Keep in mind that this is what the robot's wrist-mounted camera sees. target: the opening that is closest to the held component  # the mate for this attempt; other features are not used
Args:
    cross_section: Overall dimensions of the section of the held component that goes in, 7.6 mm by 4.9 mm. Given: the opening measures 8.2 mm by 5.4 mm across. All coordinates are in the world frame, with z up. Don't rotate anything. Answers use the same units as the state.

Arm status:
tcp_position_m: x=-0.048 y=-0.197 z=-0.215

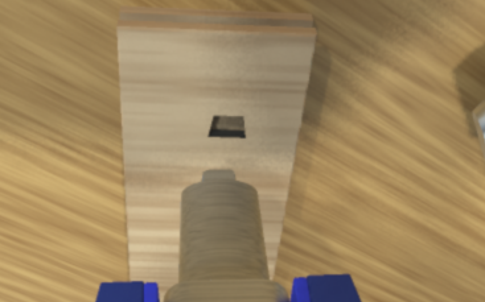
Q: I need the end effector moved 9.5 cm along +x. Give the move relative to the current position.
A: x=0.095 y=0.000 z=0.000
